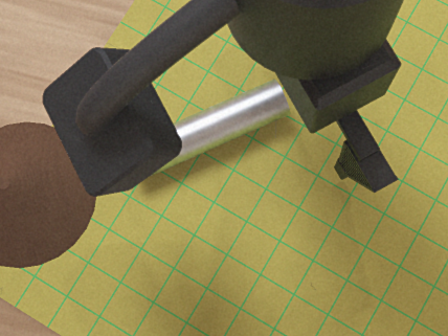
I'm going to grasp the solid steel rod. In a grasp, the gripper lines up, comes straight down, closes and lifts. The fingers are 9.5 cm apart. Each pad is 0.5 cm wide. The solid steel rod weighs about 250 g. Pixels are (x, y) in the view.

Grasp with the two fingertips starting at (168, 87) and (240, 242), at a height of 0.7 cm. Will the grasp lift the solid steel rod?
Yes
